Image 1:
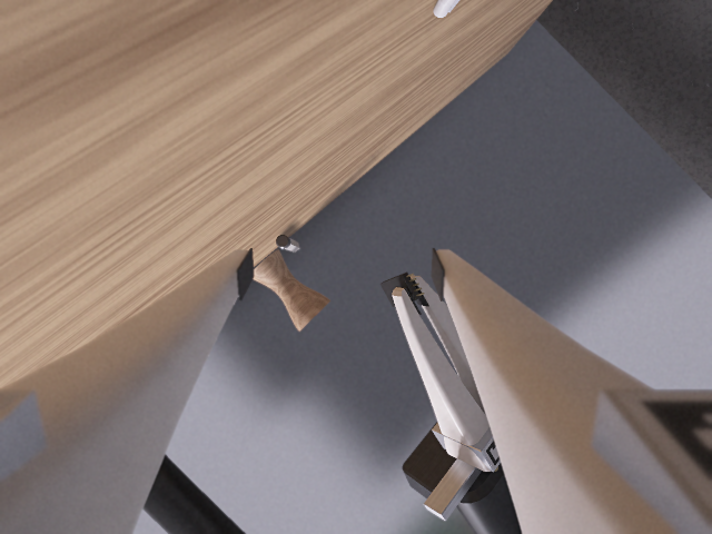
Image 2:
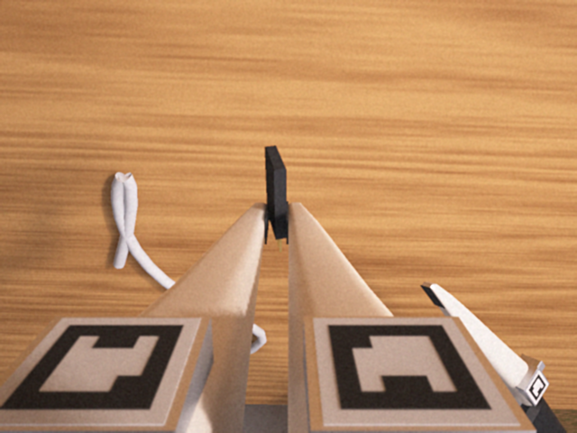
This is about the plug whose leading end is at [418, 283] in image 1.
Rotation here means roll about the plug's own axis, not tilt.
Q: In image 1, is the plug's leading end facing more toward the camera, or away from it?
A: Toward

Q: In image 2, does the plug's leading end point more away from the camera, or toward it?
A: Away

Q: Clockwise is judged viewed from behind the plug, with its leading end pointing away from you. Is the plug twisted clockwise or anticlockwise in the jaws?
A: Anticlockwise
